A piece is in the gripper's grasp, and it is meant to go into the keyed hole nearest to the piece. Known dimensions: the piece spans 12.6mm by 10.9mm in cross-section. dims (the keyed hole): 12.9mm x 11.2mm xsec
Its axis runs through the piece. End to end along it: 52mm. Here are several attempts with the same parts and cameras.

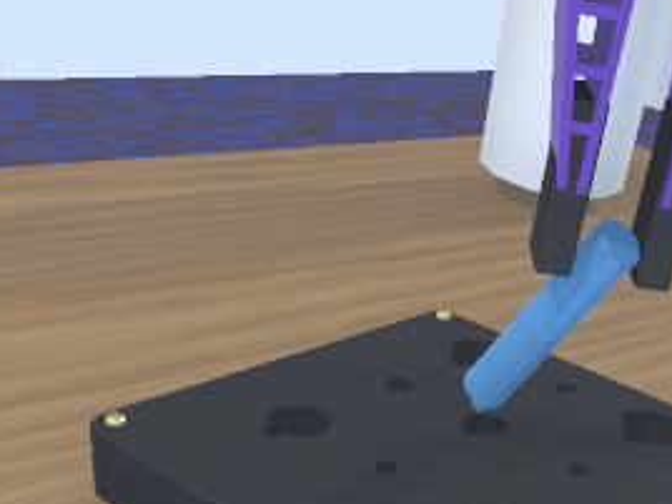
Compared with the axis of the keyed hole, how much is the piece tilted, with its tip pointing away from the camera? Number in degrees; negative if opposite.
20
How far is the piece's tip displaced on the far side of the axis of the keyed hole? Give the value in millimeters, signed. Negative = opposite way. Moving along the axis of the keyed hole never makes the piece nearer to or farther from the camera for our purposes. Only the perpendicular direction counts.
-3
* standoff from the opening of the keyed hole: 10 mm

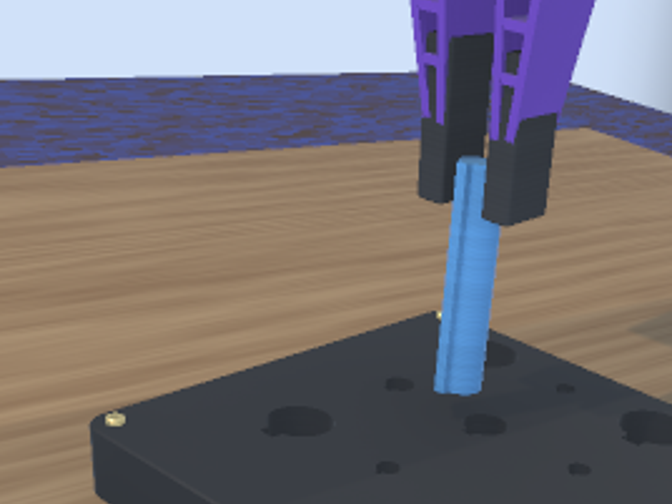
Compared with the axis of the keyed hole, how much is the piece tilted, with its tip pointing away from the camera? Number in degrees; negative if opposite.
-4
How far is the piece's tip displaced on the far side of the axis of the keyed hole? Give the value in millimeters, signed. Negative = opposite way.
4
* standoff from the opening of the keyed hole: 7 mm

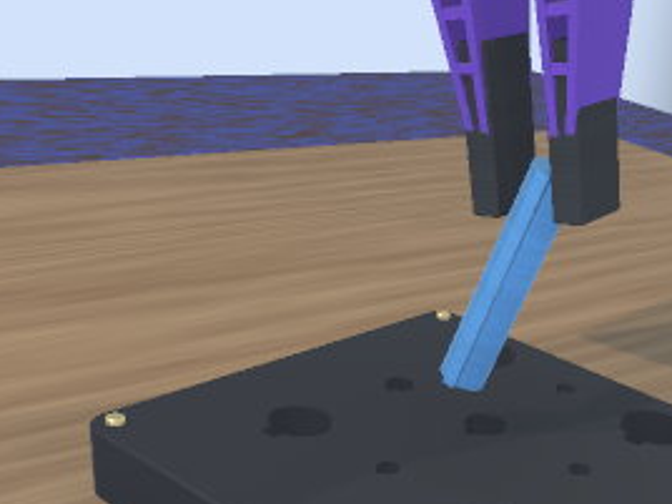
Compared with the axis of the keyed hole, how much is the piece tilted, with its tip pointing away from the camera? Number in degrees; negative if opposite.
3
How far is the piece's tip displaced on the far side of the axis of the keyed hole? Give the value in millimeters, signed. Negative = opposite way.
-3
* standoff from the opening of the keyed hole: 13 mm

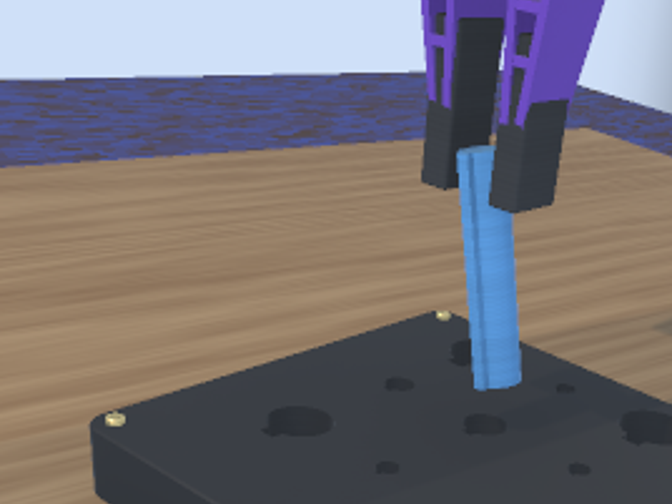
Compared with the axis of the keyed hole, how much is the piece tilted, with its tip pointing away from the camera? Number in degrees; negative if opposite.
-5
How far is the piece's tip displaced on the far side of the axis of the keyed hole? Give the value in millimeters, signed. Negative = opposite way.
1
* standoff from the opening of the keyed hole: 12 mm

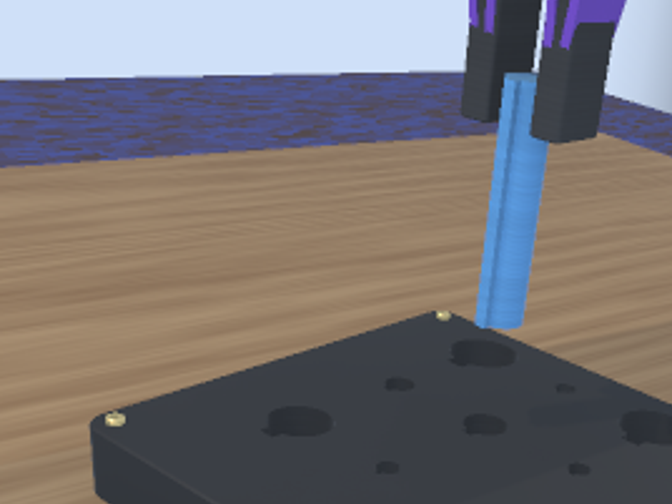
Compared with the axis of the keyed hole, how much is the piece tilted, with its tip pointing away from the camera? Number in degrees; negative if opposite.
0
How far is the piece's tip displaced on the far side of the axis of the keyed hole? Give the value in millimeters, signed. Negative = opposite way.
0
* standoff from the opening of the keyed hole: 27 mm

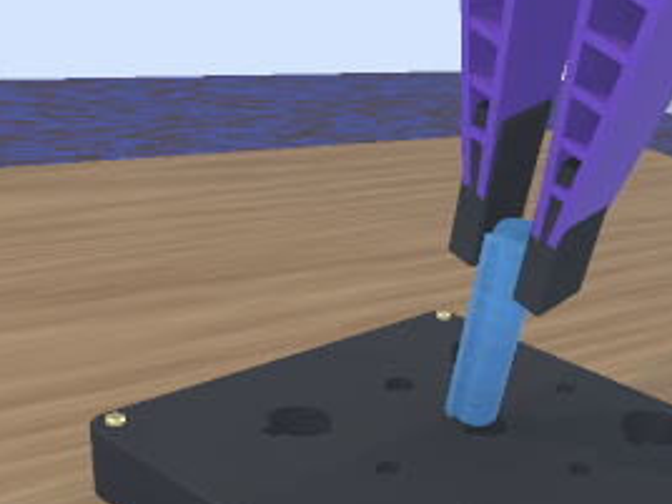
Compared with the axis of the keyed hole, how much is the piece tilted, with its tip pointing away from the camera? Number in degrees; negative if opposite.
21
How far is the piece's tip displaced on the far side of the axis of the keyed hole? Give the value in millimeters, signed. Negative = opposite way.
1
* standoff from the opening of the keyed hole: 3 mm

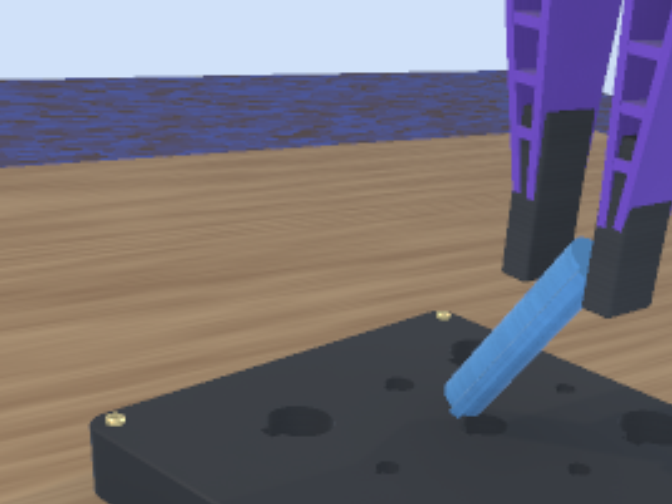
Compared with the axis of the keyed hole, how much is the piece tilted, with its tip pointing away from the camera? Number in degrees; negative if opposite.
23
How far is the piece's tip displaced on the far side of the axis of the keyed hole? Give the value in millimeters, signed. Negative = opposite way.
2
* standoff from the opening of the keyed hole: 6 mm

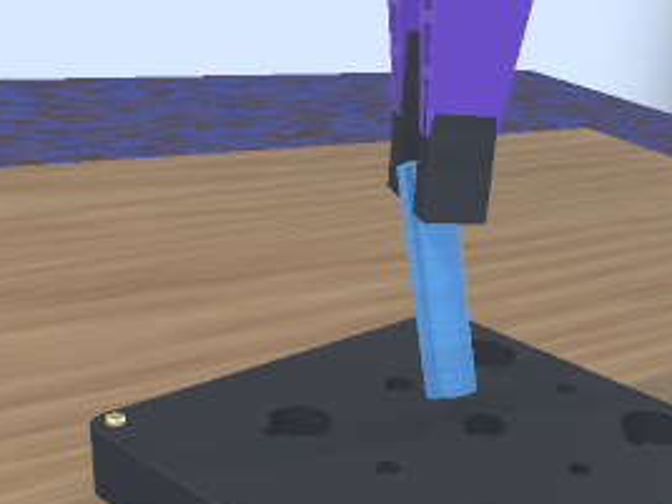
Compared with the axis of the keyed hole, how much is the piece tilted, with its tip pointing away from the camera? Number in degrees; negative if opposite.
-8
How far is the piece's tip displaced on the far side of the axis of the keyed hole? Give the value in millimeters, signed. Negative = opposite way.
1
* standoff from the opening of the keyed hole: 7 mm
